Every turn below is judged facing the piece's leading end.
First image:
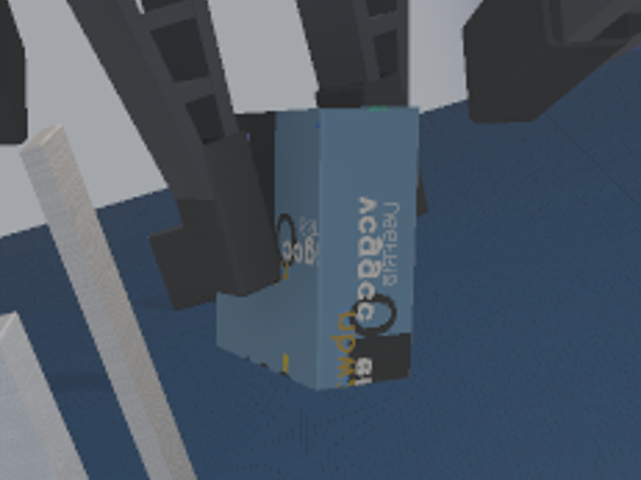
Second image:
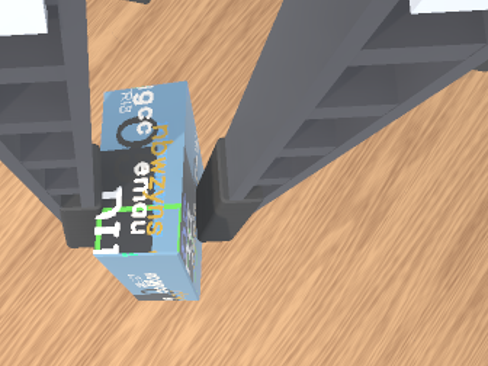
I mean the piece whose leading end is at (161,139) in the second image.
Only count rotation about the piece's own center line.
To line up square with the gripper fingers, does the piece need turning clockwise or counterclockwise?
counterclockwise

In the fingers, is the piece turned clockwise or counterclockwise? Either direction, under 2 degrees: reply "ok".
clockwise
